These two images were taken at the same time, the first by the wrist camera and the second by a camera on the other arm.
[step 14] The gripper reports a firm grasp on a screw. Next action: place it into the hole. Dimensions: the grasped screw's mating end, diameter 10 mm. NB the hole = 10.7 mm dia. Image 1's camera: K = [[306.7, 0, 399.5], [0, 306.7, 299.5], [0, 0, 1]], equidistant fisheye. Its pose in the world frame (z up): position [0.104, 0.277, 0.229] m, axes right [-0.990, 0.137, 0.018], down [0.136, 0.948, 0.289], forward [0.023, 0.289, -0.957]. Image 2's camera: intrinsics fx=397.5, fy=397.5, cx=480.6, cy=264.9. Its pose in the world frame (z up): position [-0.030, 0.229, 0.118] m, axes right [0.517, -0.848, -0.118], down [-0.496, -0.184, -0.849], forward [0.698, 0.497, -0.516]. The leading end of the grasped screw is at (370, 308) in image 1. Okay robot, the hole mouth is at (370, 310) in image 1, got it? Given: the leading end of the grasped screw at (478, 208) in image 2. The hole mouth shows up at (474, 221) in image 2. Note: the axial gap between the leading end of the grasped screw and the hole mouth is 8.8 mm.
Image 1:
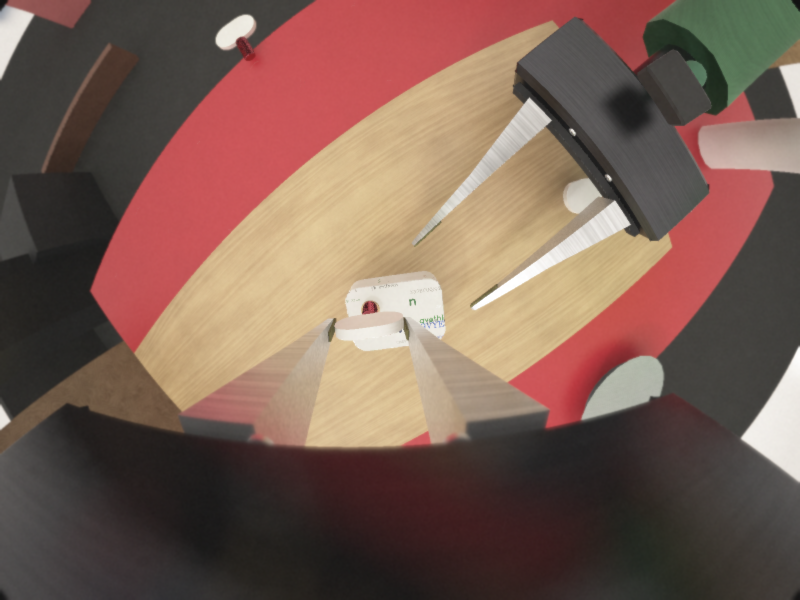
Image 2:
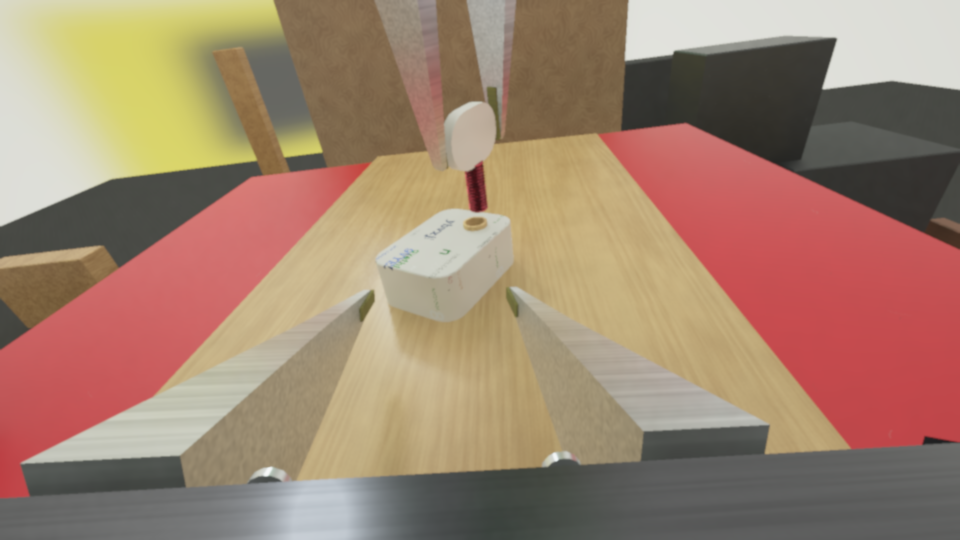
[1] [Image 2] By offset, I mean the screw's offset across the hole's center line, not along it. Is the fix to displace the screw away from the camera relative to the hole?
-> Yes
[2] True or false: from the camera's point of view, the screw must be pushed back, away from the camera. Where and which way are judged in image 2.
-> True
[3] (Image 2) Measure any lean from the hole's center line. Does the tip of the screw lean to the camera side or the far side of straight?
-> It leans to the far side, by 5°.
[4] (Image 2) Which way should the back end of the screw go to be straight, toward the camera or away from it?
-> Away from the camera, by 5°.
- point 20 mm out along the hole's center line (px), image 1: (367, 320)
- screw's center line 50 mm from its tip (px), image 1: (368, 332)
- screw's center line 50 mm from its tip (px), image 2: (466, 109)
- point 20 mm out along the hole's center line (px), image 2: (470, 186)
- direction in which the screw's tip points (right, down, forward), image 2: [0.10, 0.80, 0.59]
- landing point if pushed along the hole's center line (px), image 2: (480, 223)
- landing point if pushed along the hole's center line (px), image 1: (371, 304)
